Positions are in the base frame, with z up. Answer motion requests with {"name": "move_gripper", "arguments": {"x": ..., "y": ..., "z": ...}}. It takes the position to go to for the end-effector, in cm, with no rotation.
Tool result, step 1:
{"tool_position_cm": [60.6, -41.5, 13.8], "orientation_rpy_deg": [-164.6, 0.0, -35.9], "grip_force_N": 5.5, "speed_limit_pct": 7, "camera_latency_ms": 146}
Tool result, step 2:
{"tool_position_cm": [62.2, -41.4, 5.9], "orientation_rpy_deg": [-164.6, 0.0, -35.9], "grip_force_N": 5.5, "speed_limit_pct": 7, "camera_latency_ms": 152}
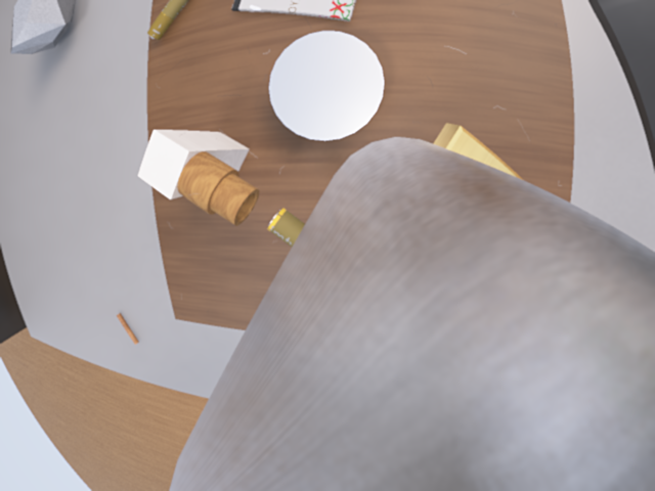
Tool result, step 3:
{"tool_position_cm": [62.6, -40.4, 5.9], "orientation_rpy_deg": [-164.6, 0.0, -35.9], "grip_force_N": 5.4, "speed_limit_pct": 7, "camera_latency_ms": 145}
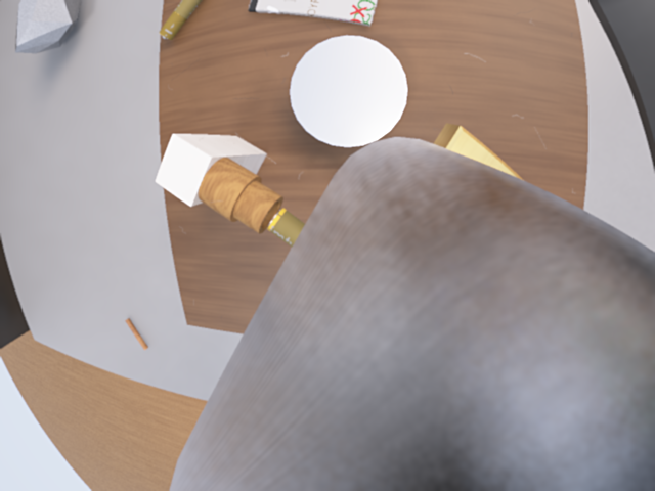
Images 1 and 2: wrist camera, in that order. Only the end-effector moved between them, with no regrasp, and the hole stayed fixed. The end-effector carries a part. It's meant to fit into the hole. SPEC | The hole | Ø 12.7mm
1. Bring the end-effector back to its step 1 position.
{"name": "move_gripper", "arguments": {"x": 60.6, "y": -41.5, "z": 13.8}}
